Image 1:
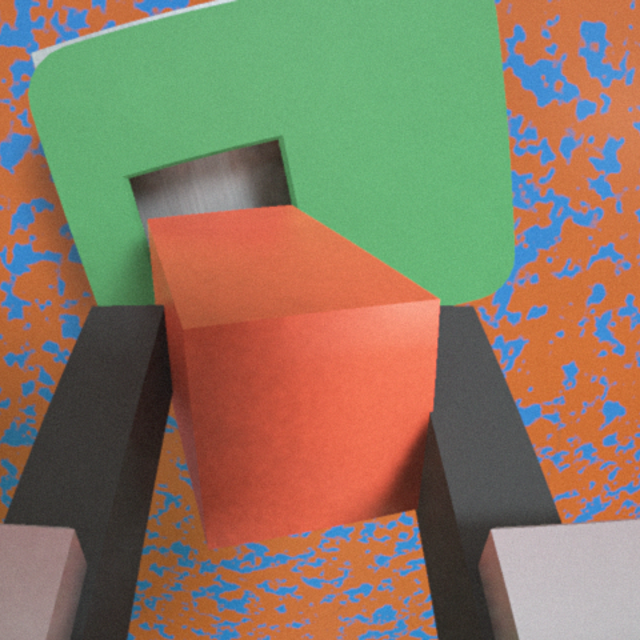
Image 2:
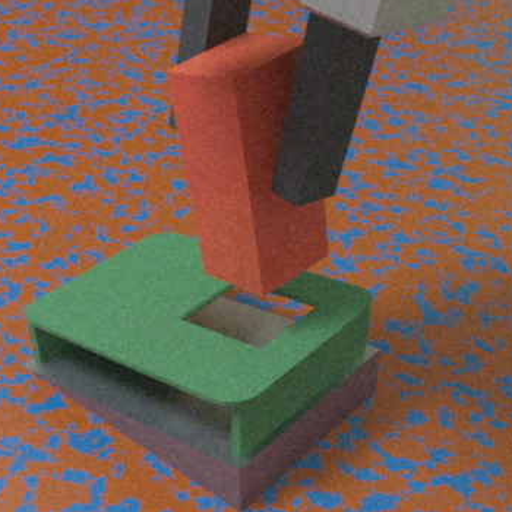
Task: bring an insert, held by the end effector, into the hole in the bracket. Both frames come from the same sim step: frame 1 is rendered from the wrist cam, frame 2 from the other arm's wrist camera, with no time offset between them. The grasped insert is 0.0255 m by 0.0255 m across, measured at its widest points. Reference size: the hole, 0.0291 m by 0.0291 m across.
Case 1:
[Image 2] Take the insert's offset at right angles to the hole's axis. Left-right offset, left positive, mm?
-4.5 mm

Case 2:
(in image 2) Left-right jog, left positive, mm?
4.5 mm

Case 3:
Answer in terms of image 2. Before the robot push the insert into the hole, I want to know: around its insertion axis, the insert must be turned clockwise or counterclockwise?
Counterclockwise

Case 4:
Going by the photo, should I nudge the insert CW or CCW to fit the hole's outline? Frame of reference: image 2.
Nudge it 11° CCW.

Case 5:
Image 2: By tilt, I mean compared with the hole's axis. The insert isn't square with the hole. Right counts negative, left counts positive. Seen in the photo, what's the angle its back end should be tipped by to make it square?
-8°

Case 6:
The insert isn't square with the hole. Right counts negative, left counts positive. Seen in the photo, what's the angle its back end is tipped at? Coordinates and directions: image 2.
8°

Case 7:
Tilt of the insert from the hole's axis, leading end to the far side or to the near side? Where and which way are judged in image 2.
far side

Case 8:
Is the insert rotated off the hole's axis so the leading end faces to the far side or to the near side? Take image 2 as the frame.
far side

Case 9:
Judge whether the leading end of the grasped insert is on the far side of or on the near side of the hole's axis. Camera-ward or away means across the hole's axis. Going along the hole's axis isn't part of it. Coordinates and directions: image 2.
far side
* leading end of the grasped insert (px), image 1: [225, 281]
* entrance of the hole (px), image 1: [221, 229]
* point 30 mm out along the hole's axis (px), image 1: [239, 291]
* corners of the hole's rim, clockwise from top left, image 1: [128, 179], [279, 140], [307, 276], [169, 313]
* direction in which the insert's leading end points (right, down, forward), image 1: [-0.25, -0.41, 0.88]
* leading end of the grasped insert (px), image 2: [265, 264]
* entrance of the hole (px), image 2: [248, 310]
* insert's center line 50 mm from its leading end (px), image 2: [241, 83]
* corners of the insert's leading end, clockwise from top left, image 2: [204, 273], [266, 235], [328, 254], [263, 296]
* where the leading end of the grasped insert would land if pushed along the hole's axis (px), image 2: [263, 305]
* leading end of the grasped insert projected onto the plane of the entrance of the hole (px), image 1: [218, 255]
